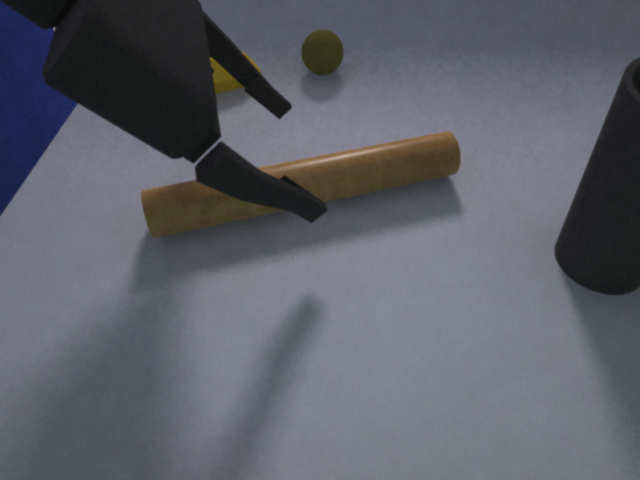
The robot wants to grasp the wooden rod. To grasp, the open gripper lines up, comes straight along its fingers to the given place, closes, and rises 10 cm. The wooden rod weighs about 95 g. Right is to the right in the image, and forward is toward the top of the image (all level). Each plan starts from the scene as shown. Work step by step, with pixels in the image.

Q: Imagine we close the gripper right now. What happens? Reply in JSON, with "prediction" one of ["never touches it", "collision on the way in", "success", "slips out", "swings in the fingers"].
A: Open fingertips: (285, 113) and (317, 209)
Their height above the table: 3.1 cm
Way in: clear.
The fingers overlap it by 0.6 cm from their tips.
They meet a corner or a slope.
That's too steep for friction to hold.
Answer: {"prediction": "slips out"}

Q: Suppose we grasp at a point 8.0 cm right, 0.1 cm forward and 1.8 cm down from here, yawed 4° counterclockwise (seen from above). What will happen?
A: Open fingertips: (388, 133) and (451, 227)
Their height above the table: 1.3 cm
Way in: clear.
The fingers overlap it by 3.0 cm from their tips.
Width at the pads: 3.1 cm
Once gripped, the pads press on it about 5° from head-on.
Weight: about 95 g
Center of mass: (307, 181)
The pads can hold that.
Answer: It's held firmly, and lifts cleanly.

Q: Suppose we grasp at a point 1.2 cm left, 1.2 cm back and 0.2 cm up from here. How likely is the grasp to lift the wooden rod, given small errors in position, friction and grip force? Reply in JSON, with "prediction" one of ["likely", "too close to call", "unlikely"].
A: Open fingertips: (268, 120) and (296, 221)
Their height above the table: 3.3 cm
Way in: clear.
The fingers overlap it by 0.3 cm from their tips.
They meet a corner or a slope.
That's too steep for friction to hold.
Answer: {"prediction": "unlikely"}

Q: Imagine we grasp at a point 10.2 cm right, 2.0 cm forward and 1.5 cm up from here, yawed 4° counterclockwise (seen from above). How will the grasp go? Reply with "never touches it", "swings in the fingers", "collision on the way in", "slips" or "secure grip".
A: Open fingertips: (421, 80) and (494, 165)
Their height above the table: 4.6 cm
Way in: clear.
Between the pads: nothing. They close 1.7 cm to the side of it.
Answer: never touches it

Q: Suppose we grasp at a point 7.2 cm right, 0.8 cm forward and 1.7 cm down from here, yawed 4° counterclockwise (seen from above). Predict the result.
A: Open fingertips: (376, 126) and (436, 217)
Their height above the table: 1.4 cm
Way in: clear.
The fingers overlap it by 2.8 cm from their tips.
Width at the pads: 3.1 cm
Once gripped, the pads press on it head-on.
Weight: about 95 g
Center of mass: (307, 181)
The pads can hold that.
Answer: It's held firmly, and lifts cleanly.

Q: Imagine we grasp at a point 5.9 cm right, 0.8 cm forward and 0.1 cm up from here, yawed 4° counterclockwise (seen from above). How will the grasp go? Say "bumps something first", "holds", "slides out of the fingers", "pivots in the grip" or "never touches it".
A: Open fingertips: (362, 106) and (421, 197)
Their height above the table: 3.2 cm
Way in: clear.
The fingers overlap it by 0.4 cm from their tips.
They meet a corner or a slope.
That's too steep for friction to hold.
Answer: slides out of the fingers
